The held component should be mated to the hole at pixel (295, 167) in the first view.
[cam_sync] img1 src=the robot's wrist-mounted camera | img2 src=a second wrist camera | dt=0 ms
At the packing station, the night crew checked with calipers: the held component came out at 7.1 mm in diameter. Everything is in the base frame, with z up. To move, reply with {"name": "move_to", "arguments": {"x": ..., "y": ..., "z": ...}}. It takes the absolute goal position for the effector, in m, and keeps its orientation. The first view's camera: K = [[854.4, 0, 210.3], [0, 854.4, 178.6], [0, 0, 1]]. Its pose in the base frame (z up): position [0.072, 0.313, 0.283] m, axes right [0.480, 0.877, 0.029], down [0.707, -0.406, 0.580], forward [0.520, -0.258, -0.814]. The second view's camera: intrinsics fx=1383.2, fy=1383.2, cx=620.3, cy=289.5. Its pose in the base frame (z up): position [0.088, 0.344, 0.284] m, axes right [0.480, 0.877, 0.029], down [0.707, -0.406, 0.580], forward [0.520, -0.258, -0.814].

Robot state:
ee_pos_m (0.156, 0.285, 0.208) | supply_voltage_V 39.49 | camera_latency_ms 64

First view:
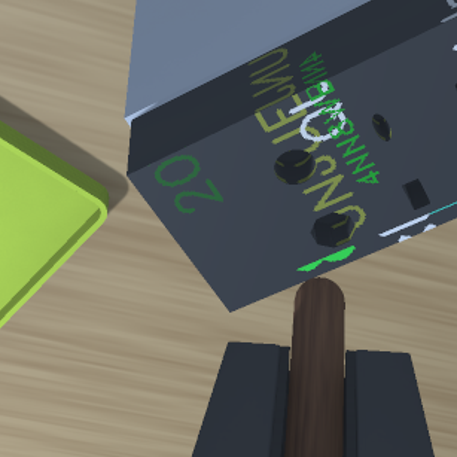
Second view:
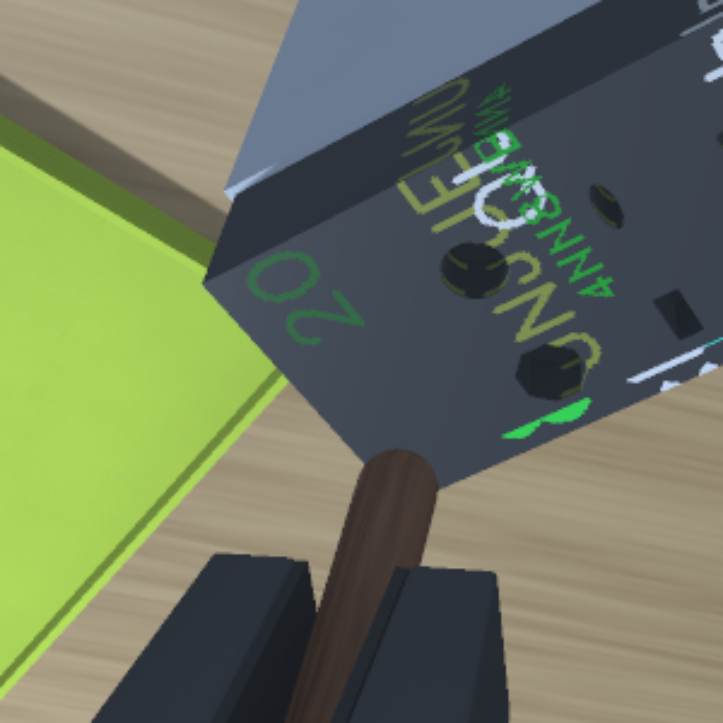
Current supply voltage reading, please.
39.49 V

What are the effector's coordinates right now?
(0.156, 0.285, 0.208)

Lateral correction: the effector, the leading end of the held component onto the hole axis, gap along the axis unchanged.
{"name": "move_to", "arguments": {"x": 0.169, "y": 0.281, "z": 0.208}}

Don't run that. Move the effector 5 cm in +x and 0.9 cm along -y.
{"name": "move_to", "arguments": {"x": 0.206, "y": 0.276, "z": 0.208}}
